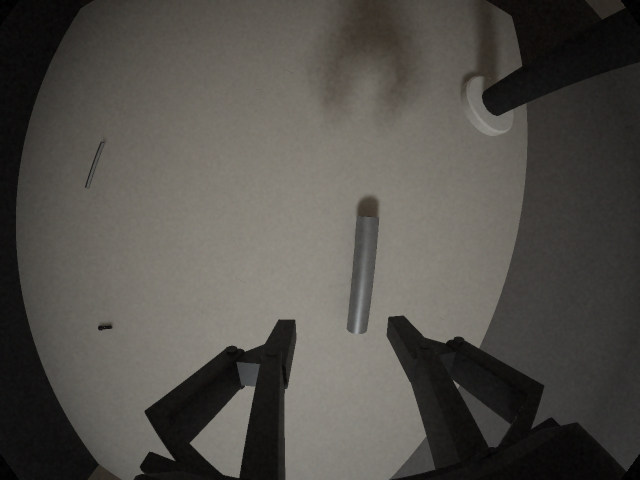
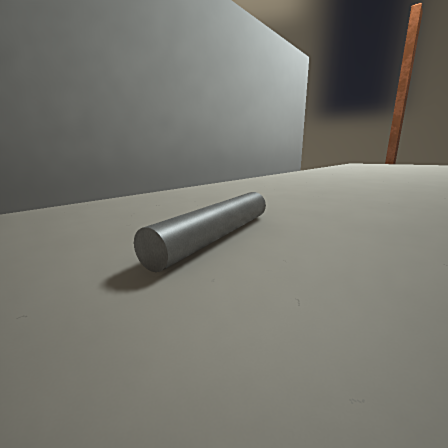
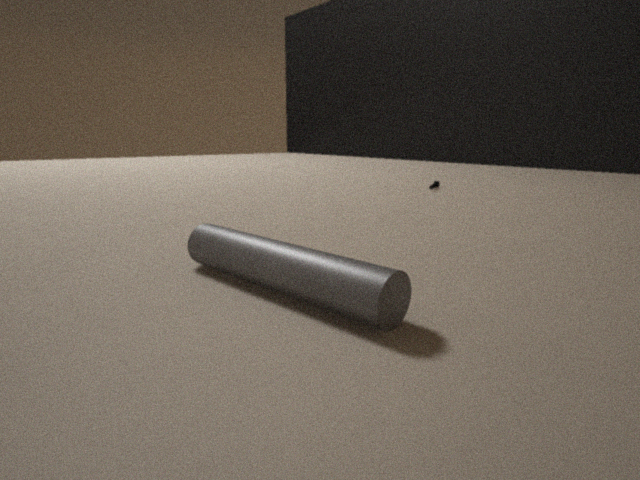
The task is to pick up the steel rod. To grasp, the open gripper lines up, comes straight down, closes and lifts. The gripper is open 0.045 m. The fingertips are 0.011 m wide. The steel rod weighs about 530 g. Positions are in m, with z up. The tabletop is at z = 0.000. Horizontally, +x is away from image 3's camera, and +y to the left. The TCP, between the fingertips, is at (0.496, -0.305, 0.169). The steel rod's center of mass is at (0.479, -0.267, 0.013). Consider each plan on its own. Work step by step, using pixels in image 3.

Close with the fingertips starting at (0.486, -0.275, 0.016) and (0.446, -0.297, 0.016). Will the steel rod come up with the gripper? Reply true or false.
Open fingertips: (299, 256) and (345, 281)
Their height above the table: 0.016 m
Way in: a finger hits the steel rod at (365, 263).
Answer: false

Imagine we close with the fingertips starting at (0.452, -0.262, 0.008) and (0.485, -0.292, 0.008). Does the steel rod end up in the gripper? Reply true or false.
Open fingertips: (265, 294) and (330, 271)
Their height above the table: 0.008 m
Way in: clear.
The fingers overlap it by 0.018 m from their tips.
Width at the pads: 0.024 m
Once gripped, the pads press on it head-on.
Weight: about 530 g
Center of mass: (281, 266), 0.014 m horizontally from the middle of where it's gripped
The pads can hold that.
Answer: true

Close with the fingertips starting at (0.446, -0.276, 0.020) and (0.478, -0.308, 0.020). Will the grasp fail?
Open fingertips: (295, 273) and (363, 253)
Their height above the table: 0.020 m
Way in: clear.
The fingers overlap it by 0.005 m from their tips.
They meet a corner or a slope.
That's too steep for friction to hold.
Answer: Yes.
